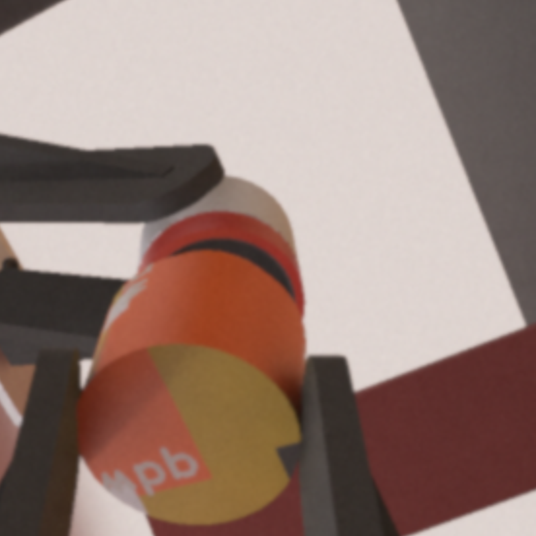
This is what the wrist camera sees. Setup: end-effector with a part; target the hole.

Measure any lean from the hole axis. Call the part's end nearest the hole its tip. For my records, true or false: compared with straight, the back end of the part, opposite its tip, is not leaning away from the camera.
False
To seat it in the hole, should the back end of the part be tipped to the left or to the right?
right
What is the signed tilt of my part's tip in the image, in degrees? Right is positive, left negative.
7°
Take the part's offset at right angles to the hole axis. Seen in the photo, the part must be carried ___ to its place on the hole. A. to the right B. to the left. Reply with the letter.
A
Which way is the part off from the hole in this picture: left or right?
left
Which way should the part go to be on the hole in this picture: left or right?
right
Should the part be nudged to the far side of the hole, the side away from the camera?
Yes
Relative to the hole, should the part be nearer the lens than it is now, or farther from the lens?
Farther
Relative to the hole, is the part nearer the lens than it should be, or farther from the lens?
Nearer
